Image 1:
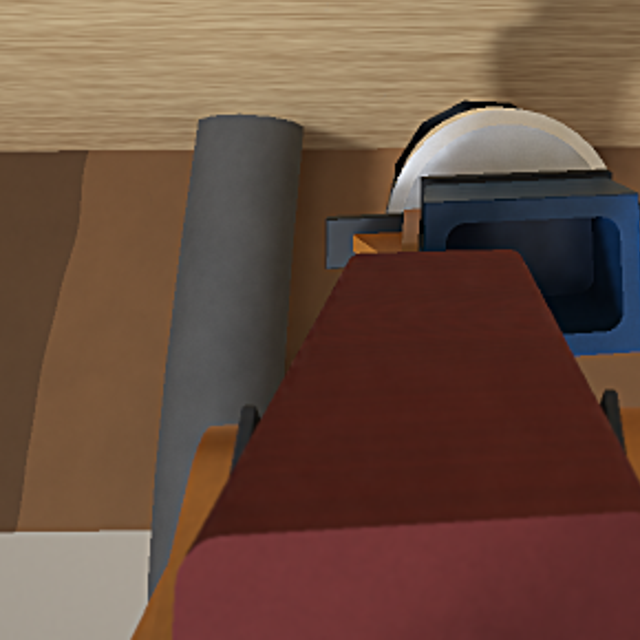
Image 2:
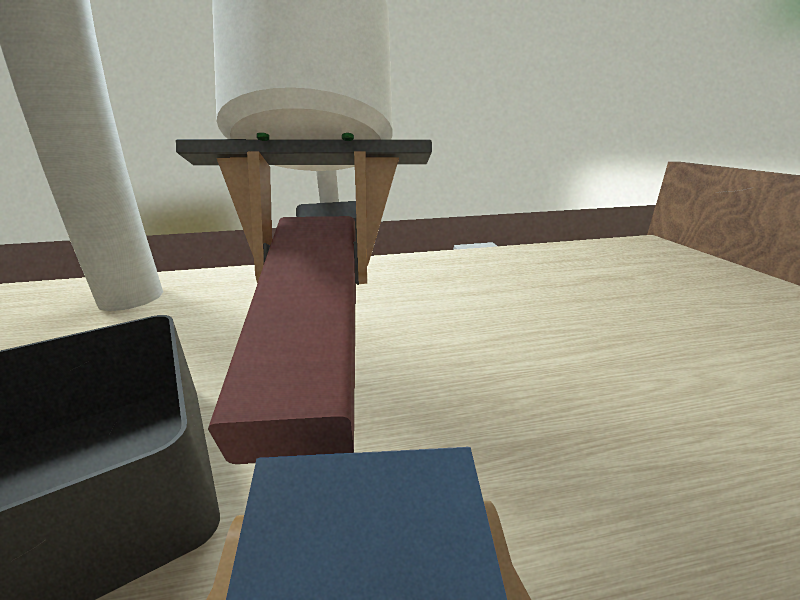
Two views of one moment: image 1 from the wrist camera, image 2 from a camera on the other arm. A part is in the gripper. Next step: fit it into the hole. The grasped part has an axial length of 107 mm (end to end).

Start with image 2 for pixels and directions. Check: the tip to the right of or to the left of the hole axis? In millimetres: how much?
Left, 21.7 mm
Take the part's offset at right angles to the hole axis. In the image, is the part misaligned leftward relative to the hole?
Yes
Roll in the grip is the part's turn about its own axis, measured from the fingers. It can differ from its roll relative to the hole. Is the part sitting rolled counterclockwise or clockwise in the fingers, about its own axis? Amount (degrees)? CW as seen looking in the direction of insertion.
0°
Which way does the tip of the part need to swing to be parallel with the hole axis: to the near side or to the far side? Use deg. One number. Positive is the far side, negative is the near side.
0
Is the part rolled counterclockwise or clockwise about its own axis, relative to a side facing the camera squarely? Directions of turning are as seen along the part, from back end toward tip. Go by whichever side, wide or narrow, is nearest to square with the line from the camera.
Clockwise
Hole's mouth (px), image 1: (535, 277)
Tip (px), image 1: (435, 306)
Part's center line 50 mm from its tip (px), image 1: (434, 396)
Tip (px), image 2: (285, 441)
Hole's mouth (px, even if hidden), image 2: (366, 484)
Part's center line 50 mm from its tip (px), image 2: (306, 315)
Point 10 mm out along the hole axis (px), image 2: (366, 446)
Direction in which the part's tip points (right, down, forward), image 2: [0.08, 0.65, -0.76]
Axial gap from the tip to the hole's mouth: 11.5 mm
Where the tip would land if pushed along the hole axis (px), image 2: (278, 485)
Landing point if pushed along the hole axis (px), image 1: (435, 293)
